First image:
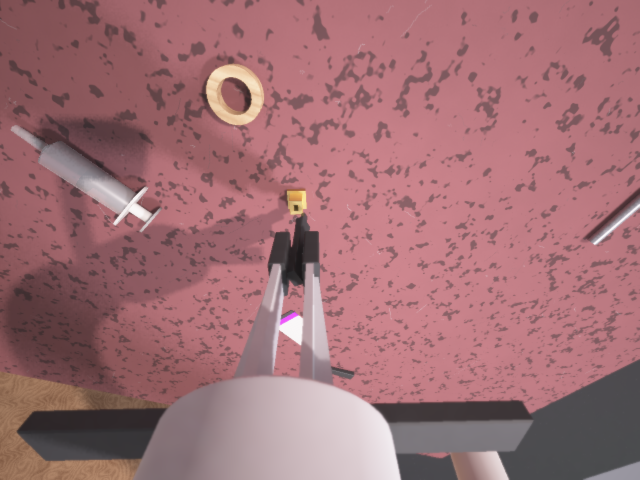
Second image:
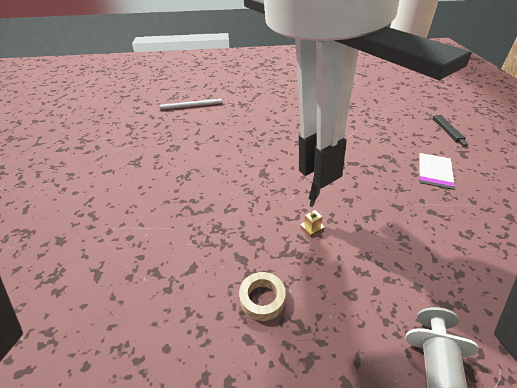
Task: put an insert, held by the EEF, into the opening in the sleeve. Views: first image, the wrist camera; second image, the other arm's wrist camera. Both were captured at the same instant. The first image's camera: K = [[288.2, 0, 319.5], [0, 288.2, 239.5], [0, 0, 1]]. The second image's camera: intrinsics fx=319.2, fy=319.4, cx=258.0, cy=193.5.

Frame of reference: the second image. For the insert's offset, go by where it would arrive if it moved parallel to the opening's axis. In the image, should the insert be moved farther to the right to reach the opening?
Yes
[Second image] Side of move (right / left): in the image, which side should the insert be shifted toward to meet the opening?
Right
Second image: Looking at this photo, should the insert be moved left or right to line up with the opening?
It should be moved right.
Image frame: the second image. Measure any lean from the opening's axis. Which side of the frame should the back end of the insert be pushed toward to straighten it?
Left
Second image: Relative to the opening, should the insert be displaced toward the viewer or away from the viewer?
Toward the viewer
